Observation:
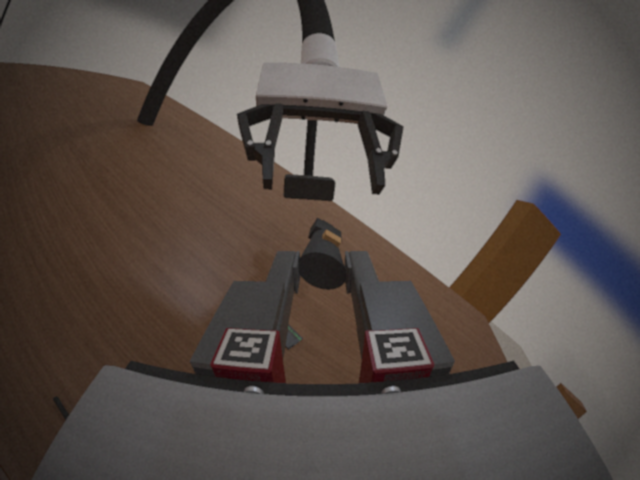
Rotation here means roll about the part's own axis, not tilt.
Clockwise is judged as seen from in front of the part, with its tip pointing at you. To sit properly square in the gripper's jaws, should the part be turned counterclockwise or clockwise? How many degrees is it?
32 degrees clockwise
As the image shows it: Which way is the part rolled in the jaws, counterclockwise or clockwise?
Clockwise
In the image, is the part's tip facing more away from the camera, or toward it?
Away
